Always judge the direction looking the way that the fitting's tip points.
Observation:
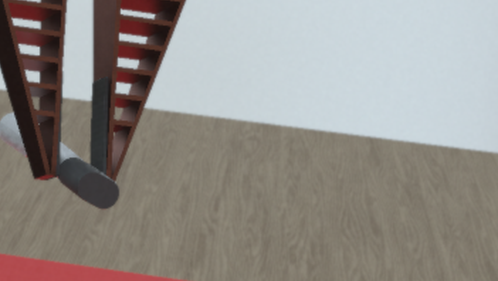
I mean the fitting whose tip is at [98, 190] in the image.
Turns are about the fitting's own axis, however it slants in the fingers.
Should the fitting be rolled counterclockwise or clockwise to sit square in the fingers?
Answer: clockwise
